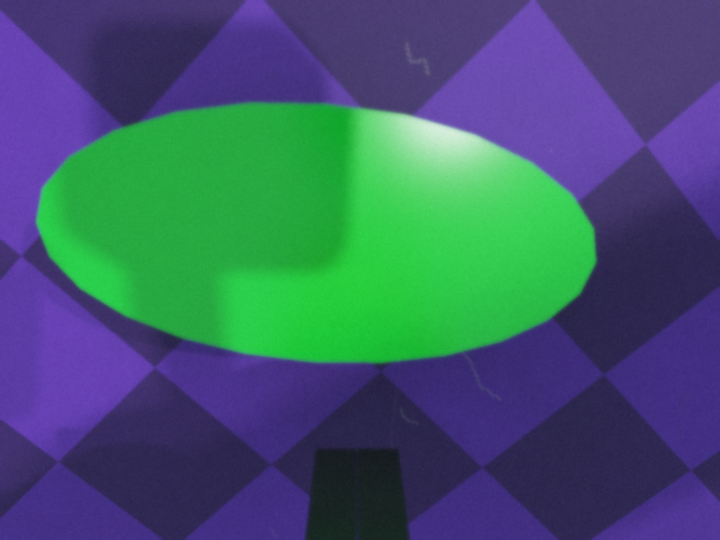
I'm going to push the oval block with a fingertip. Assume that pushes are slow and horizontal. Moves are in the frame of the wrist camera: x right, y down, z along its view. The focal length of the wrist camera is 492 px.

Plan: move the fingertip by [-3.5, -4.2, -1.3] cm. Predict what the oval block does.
It slides, and turns clockwise by about 20° (seen from above).
